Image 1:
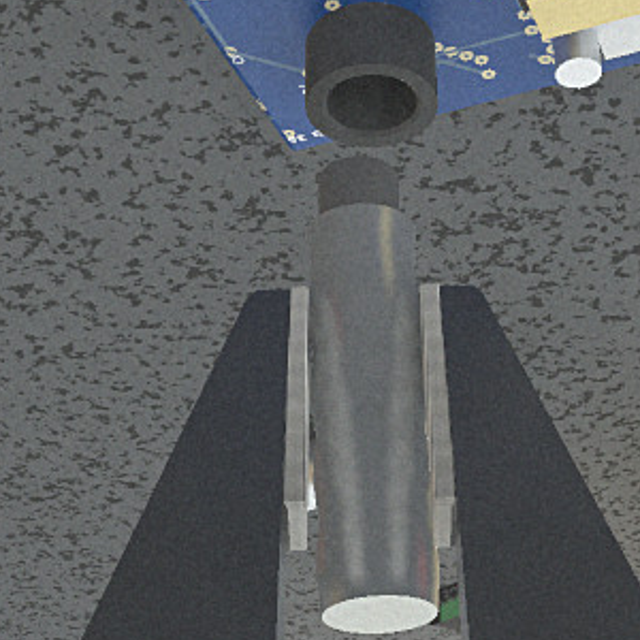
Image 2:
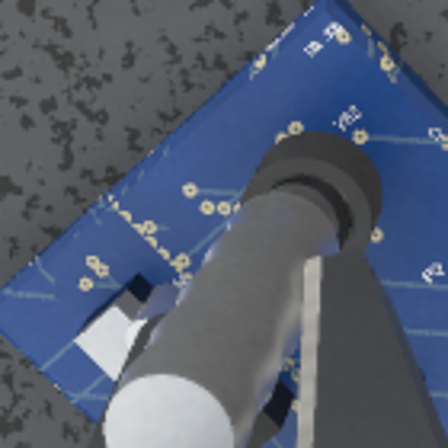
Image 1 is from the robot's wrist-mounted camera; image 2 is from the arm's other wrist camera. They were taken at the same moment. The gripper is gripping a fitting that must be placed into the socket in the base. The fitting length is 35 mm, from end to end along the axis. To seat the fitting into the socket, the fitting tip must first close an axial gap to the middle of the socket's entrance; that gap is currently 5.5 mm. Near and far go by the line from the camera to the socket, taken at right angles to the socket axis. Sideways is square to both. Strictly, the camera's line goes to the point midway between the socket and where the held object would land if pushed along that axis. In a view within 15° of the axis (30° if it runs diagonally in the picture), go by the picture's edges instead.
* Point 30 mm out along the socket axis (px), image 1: (381, 454)
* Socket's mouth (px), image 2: (304, 221)
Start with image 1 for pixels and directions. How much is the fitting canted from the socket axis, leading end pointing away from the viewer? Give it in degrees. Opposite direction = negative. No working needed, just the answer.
-1.8
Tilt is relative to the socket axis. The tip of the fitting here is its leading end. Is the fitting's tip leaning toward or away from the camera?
It's leaning toward the camera.
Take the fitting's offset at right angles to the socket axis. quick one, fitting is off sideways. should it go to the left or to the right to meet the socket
to the right
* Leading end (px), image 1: (357, 177)
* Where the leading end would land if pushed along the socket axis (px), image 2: (309, 195)
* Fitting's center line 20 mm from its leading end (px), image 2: (231, 331)
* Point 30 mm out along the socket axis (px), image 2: (222, 399)
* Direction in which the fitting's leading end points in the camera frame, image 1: [-0.05, -0.87, 0.49]
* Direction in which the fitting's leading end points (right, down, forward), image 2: [0.17, -0.31, 0.94]
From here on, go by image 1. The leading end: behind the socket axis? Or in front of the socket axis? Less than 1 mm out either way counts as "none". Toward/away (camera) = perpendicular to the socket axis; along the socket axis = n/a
Behind
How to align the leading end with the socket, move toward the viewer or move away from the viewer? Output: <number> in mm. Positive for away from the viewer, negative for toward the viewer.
-2
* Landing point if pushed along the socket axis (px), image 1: (356, 121)
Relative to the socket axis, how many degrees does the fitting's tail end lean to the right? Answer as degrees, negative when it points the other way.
1.4
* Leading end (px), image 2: (297, 222)
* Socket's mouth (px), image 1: (371, 106)
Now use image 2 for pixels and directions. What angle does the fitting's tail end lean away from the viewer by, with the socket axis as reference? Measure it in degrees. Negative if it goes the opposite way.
-0.2
